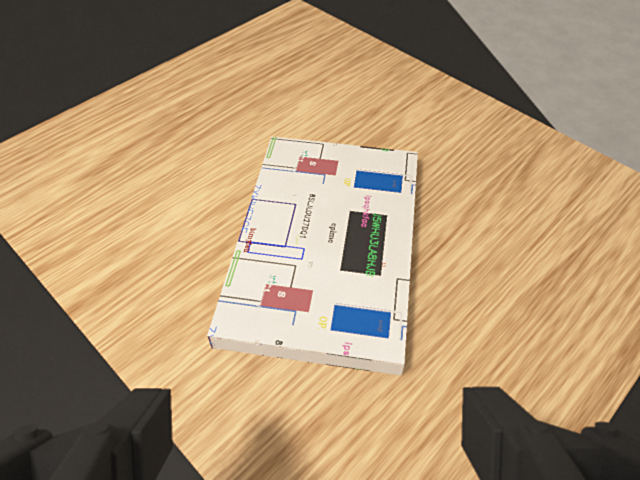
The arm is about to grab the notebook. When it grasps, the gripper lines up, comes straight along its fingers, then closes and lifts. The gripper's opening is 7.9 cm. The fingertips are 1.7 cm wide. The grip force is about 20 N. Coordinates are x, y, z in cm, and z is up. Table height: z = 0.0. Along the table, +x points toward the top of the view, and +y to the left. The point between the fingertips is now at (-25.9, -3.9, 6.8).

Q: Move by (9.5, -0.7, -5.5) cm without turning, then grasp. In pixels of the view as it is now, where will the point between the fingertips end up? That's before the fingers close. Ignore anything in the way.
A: (332, 258)

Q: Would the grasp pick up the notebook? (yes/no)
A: no

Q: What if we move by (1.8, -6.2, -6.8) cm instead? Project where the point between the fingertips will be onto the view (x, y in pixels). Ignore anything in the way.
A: (475, 435)

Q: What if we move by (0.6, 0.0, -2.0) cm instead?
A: (317, 422)
